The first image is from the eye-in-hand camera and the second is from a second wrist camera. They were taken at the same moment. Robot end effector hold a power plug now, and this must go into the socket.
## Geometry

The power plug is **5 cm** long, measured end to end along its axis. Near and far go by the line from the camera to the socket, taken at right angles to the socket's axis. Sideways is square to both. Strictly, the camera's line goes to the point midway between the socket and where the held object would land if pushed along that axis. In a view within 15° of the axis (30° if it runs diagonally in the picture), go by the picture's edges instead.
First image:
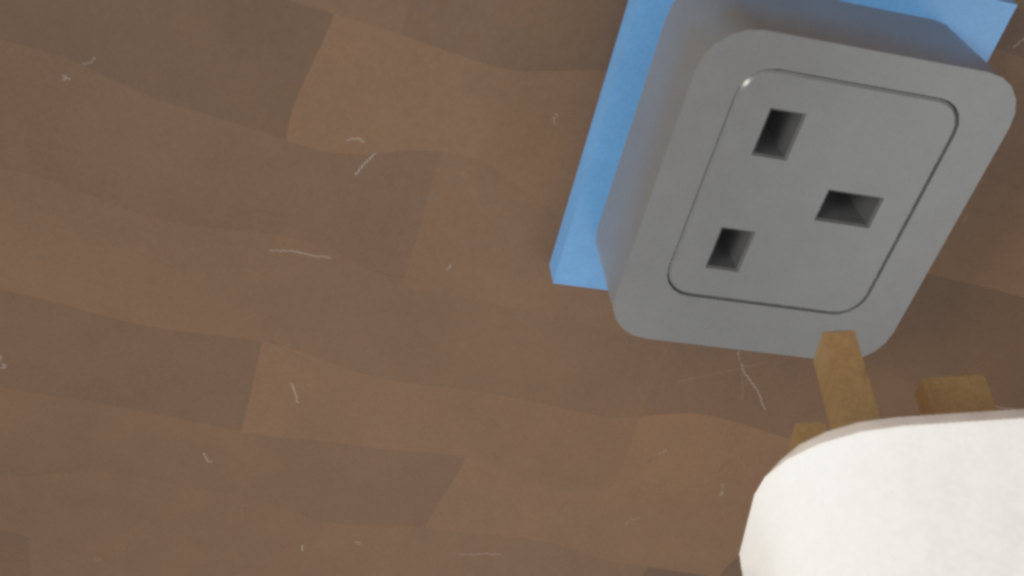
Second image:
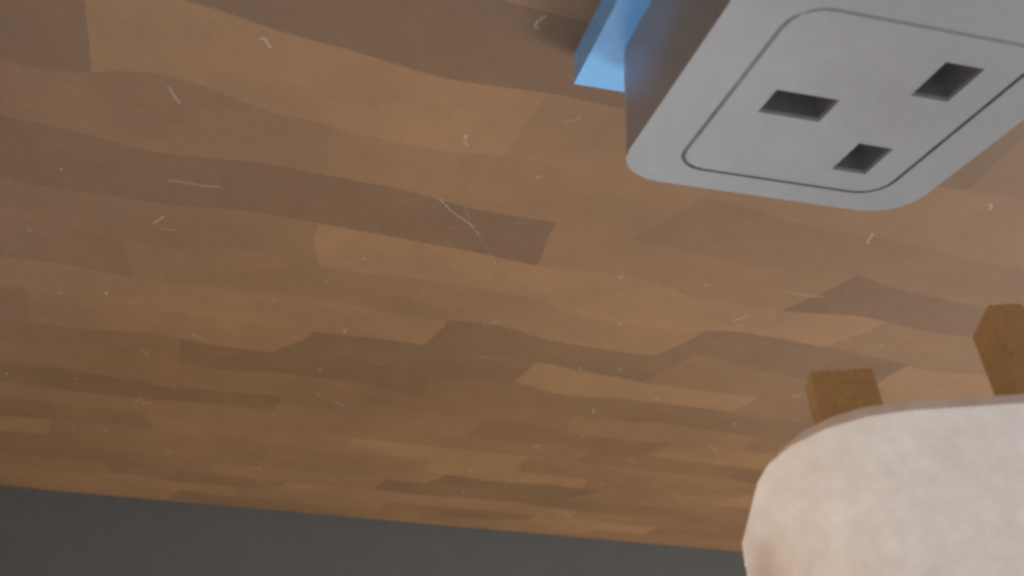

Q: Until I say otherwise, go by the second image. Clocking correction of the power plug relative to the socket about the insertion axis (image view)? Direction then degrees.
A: CW 18 deg

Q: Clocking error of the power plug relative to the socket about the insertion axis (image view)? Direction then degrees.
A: CCW 18 deg

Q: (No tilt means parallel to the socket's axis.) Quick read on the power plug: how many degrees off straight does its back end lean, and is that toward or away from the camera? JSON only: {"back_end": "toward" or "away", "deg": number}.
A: {"back_end": "toward", "deg": 13}

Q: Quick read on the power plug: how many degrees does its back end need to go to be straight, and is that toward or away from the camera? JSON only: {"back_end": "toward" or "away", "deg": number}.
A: {"back_end": "away", "deg": 13}

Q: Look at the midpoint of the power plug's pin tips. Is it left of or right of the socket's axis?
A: right

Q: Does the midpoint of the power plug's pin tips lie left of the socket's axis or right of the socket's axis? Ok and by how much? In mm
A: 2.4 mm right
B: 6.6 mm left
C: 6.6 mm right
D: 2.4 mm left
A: A

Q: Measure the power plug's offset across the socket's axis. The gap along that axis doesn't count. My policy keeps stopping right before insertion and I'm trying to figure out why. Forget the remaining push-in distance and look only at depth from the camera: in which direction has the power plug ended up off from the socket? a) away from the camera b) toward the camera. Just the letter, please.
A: b

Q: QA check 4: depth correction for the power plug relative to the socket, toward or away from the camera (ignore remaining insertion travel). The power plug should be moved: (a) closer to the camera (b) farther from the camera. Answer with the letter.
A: b

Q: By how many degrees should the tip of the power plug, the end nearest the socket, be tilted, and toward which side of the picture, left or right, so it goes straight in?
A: 8° to the right

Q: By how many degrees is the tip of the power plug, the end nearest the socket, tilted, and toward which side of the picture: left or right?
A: 8° to the left
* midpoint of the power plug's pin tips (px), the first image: (890, 385)
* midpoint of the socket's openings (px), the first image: (807, 202)
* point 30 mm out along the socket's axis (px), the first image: (875, 317)
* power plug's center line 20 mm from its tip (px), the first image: (933, 525)
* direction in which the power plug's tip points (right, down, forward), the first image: [-0.03, -0.79, 0.61]
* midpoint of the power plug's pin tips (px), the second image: (895, 372)
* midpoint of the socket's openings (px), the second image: (844, 113)
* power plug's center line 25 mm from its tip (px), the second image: (952, 554)
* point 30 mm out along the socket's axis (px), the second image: (867, 301)
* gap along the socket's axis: 41.0 mm
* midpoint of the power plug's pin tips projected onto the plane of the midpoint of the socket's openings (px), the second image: (861, 104)
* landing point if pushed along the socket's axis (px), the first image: (795, 216)

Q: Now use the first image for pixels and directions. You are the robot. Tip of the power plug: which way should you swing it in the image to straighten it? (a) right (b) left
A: b

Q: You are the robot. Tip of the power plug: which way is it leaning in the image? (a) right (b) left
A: a
